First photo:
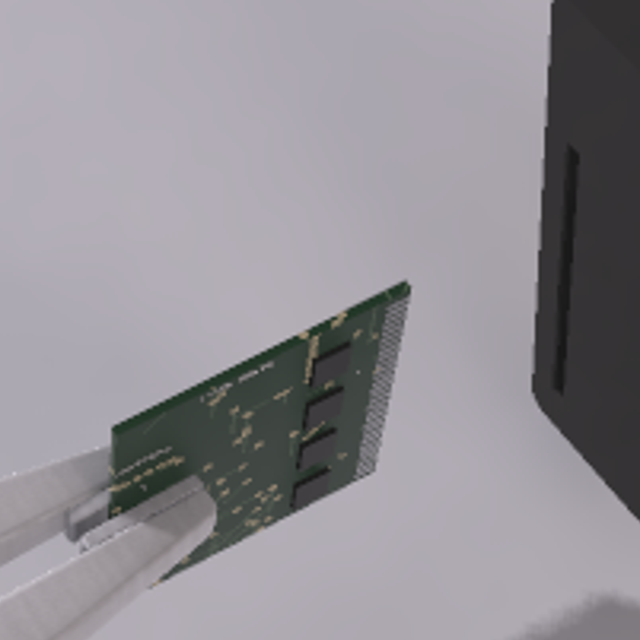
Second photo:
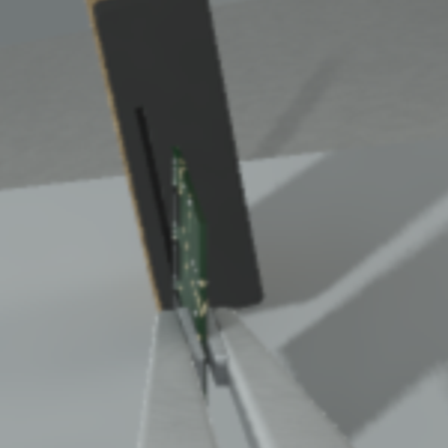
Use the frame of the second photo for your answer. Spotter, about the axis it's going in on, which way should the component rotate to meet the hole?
Counterclockwise
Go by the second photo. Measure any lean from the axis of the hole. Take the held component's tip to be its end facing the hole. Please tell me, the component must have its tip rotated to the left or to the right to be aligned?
To the left.
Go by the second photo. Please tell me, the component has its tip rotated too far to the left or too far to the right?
Too far to the right.
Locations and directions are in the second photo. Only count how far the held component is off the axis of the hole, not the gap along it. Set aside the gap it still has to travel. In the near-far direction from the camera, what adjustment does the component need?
Move it nearer the camera.
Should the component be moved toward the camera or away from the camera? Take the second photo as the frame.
toward the camera
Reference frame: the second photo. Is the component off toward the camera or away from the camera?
away from the camera
